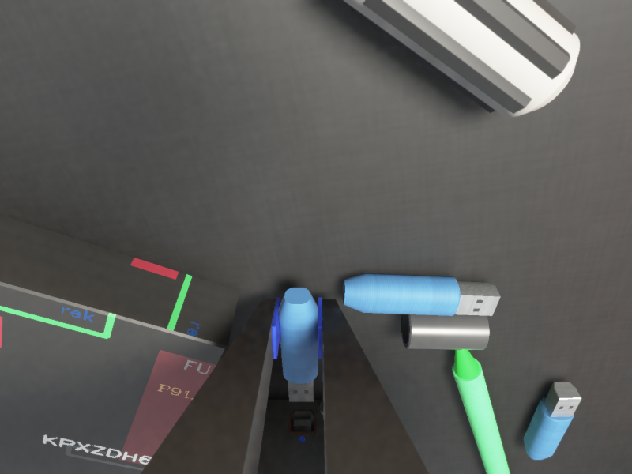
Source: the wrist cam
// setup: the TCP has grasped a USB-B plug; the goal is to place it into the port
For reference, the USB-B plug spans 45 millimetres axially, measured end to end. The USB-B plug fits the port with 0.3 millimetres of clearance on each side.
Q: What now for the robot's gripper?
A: It's lined up and straight, so push it straight in.
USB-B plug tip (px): (301, 392)
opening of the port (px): (302, 421)
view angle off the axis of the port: 30°
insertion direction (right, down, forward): [0.00, 0.80, 0.60]
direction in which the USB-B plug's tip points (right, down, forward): [0.01, 0.81, 0.59]
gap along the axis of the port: 18 mm
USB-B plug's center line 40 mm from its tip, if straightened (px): (298, 309)
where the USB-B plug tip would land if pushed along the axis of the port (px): (302, 421)
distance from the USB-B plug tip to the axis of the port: 0 mm
